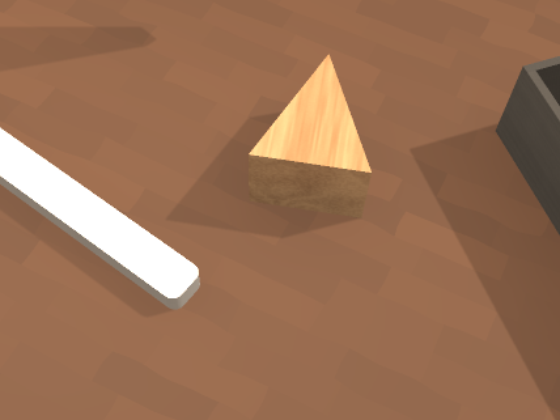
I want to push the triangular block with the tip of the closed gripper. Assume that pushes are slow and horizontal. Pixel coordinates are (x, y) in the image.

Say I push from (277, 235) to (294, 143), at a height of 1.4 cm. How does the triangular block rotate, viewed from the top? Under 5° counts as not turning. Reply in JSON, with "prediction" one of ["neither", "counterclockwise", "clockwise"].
{"prediction": "clockwise"}
